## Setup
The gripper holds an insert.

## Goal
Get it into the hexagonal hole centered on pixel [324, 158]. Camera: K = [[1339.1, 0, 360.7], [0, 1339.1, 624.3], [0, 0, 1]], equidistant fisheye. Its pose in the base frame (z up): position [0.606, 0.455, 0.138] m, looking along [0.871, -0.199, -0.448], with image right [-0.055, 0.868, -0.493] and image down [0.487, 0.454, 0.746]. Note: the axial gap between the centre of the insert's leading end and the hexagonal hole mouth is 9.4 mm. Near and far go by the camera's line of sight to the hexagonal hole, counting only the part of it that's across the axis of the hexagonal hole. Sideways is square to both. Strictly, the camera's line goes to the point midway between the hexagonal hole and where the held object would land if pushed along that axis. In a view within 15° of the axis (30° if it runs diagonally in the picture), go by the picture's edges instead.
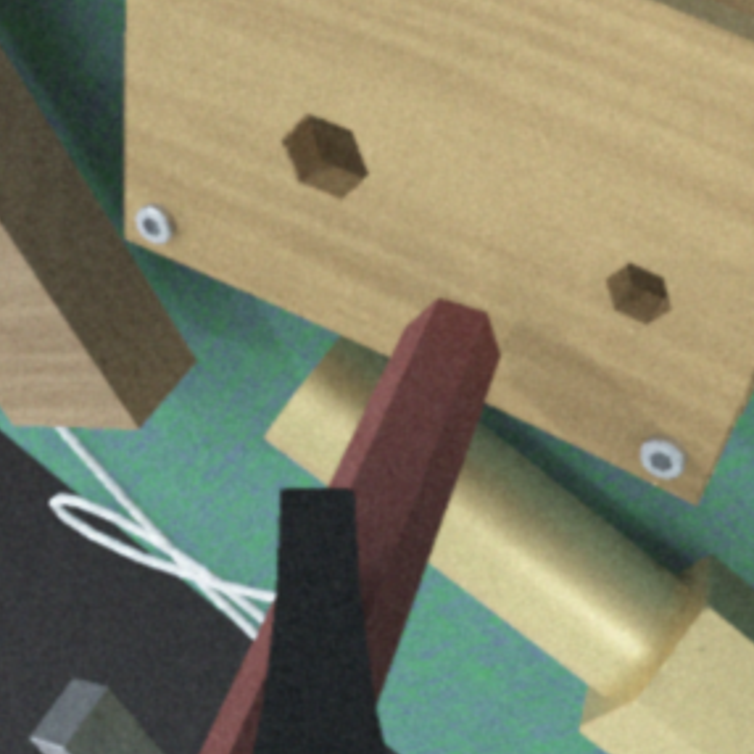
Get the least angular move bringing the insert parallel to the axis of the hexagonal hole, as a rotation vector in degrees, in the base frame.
[12, 11, 2]
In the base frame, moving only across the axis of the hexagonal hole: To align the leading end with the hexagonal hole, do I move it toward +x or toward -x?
-x
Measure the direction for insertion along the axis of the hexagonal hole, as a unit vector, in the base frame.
[0.13, 0.00, -0.99]
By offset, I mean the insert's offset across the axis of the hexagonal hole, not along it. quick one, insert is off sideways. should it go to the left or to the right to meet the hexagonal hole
to the left
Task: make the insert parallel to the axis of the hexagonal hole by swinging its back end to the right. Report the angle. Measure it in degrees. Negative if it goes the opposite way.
-6
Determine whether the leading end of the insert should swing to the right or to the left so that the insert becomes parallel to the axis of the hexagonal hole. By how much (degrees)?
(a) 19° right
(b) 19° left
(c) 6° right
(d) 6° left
c
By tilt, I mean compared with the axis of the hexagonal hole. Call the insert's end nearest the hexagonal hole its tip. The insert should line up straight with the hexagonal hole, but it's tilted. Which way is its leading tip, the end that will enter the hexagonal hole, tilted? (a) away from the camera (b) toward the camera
a
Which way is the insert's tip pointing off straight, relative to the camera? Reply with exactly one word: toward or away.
away
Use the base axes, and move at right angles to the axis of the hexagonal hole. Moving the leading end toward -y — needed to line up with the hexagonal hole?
Yes
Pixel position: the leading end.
(453, 340)
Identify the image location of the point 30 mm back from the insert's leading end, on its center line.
(382, 509)
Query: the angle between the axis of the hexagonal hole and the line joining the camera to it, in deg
42°
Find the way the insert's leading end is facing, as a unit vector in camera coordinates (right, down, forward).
[0.25, -0.64, 0.73]
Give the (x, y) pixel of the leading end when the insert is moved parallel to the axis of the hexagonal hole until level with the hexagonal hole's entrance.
(491, 293)
